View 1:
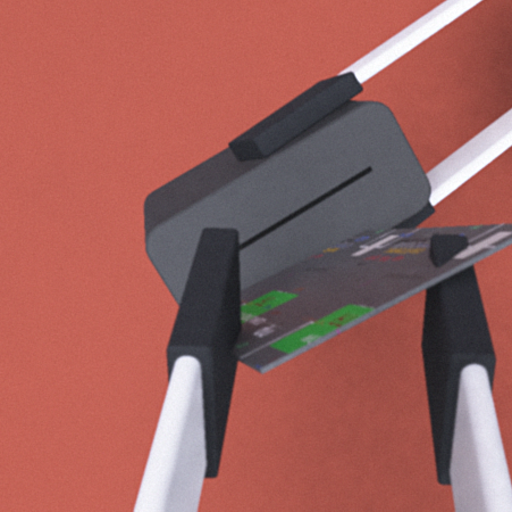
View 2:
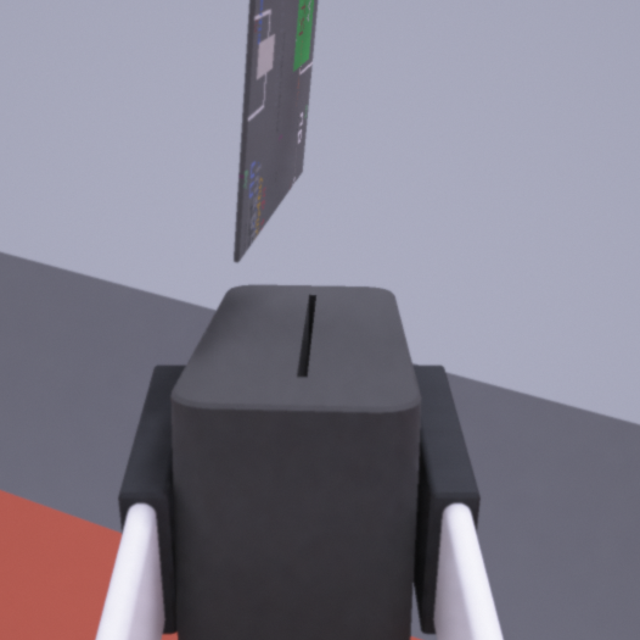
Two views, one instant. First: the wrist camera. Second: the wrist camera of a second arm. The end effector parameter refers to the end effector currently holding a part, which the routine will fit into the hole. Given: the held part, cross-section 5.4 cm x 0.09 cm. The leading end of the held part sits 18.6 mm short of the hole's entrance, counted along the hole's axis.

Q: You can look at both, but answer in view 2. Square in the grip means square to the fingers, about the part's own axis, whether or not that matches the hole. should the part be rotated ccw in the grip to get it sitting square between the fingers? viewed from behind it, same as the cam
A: no

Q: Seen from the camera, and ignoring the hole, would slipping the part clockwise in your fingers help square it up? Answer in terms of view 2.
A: Yes

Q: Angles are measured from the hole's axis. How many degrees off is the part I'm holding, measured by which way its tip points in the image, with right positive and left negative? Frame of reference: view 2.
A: -4°

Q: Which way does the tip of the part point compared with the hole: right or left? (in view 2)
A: Left

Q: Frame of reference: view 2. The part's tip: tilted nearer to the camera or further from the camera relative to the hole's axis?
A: further

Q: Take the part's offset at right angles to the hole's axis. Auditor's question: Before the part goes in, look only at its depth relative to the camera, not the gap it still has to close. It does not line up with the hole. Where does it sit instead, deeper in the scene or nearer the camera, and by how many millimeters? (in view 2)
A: Deeper in the scene, 11.7 mm

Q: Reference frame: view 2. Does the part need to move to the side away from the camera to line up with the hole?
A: No

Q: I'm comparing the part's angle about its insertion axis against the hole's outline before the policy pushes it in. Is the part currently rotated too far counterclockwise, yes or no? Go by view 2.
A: No.

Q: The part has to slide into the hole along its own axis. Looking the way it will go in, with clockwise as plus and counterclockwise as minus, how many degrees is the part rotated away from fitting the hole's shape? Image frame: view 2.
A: +8°
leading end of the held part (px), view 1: [273, 276]
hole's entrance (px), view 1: [286, 219]
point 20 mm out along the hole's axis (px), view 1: [299, 230]
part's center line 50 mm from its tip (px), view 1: [338, 284]
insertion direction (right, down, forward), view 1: [-0.22, -0.12, 0.97]
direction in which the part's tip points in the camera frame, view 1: [-0.32, 0.05, 0.95]
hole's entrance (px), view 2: [308, 329]
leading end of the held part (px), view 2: [272, 211]
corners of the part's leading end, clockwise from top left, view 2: [297, 174], [301, 174], [241, 260], [235, 259]
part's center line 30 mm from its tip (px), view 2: [286, 37]
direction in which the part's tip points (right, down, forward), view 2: [-0.09, 0.90, 0.42]
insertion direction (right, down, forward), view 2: [-0.01, 0.97, 0.25]
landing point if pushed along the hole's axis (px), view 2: [272, 312]
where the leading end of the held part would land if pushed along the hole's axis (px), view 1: [263, 262]

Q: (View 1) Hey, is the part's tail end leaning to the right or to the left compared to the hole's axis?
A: right
